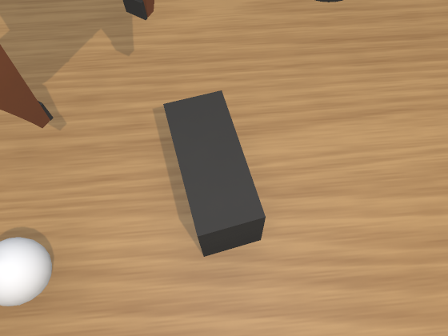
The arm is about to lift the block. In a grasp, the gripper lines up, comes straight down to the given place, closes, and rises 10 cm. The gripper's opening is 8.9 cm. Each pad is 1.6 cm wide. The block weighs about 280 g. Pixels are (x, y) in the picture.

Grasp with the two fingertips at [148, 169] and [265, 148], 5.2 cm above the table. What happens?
It's held firmly, and lifts cleanly.
